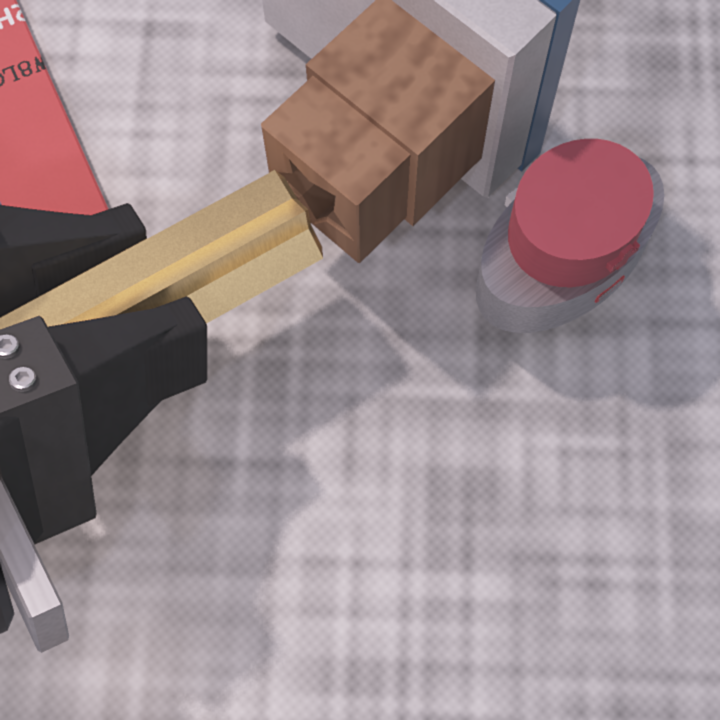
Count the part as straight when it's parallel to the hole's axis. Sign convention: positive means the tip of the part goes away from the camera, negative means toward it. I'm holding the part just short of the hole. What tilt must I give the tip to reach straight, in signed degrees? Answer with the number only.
6

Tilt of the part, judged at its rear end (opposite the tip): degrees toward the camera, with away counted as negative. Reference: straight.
-6°

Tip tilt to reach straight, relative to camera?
6° away from the camera.

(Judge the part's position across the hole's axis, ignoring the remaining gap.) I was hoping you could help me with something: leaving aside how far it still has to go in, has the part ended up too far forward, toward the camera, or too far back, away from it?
back

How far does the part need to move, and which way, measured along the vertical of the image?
1.0 mm toward the top

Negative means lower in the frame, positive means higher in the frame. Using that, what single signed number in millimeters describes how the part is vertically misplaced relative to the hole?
-1.0 mm

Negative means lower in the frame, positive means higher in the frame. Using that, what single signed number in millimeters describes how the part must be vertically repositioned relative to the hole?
+1.0 mm

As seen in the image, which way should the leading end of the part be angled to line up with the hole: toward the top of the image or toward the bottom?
top

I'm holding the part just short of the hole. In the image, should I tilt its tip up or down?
Up

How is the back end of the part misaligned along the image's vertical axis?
Tilted up
